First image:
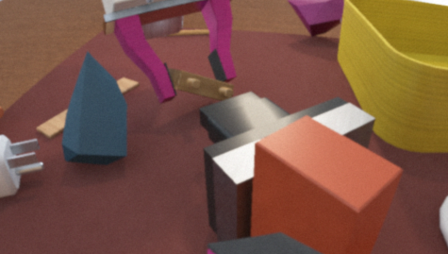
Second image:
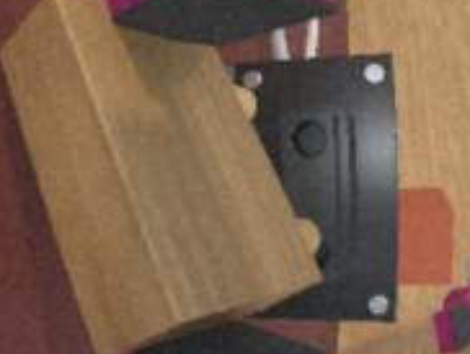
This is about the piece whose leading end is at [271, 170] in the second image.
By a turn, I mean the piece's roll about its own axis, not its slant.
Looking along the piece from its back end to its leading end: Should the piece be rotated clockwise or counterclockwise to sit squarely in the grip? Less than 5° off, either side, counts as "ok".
Clockwise

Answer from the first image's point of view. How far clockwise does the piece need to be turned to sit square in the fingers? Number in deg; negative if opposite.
-30

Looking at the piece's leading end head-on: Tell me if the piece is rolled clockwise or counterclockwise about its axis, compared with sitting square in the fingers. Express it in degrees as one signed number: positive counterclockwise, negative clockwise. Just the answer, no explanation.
-30
